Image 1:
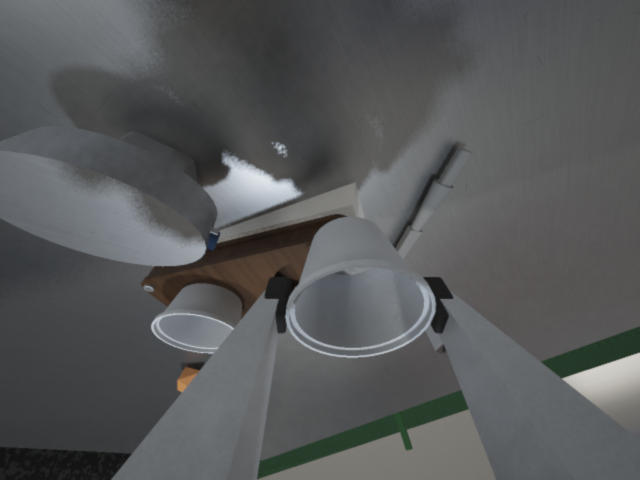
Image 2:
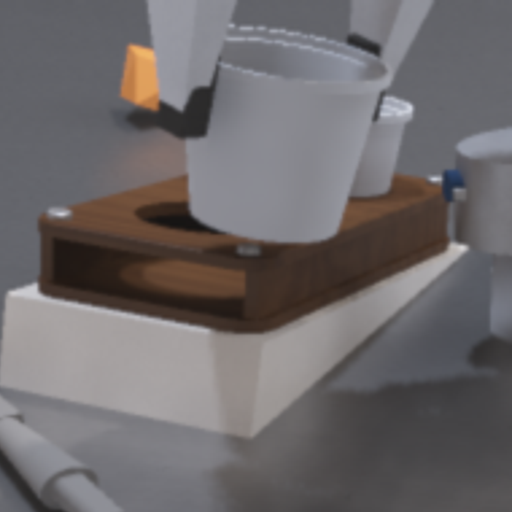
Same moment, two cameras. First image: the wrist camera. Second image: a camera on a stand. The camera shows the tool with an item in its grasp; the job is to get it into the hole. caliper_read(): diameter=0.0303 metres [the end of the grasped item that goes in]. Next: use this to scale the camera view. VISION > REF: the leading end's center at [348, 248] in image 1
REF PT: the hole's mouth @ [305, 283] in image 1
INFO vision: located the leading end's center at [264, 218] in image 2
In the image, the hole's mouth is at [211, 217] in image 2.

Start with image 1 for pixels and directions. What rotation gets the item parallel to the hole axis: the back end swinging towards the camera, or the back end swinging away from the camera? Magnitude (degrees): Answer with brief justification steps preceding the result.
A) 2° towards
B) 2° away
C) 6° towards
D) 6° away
If it were straight, the item would be seen about 45° from end-on
It's seen about 39° from end-on
Its back end leans 45 - 39 = 6° towards the camera, so its leading end points away from the camera
So: D

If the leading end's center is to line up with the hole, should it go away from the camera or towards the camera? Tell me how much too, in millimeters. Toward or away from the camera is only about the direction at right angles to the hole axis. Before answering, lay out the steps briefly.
Image 1: leading end at [348, 248], hole at [305, 283]
Image 2: leading end at [264, 218], hole at [211, 217]
Let g be the gap along the axis, d the offset away from image 1's camera, and s the offset to the right in image 1
s ≈ 19.6 mm
In image 1 it looks -15.0 mm out along the axis: 0.8 g + 0.6 d - 0.06 s = -15.0
In image 2 it looks 10.8 mm across the axis (right is positive): -0.72 d - 0.7 s = 10.8
Solving: g = 8.3 mm, d = -34.1 mm
So: away, 34.1 mm

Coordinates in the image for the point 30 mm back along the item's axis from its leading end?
[358, 309]

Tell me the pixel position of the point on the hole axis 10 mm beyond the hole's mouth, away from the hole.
[304, 299]

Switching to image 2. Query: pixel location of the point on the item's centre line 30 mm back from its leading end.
[281, 72]

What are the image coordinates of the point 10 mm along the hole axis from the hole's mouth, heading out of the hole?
[213, 172]

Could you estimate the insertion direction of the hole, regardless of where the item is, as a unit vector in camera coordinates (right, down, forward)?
[-0.10, 0.92, 0.39]

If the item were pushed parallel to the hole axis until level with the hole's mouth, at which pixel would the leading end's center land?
[262, 258]

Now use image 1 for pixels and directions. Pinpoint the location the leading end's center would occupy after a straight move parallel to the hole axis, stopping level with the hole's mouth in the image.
[346, 234]

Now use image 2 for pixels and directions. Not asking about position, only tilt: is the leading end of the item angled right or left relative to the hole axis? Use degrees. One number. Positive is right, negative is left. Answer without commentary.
-4
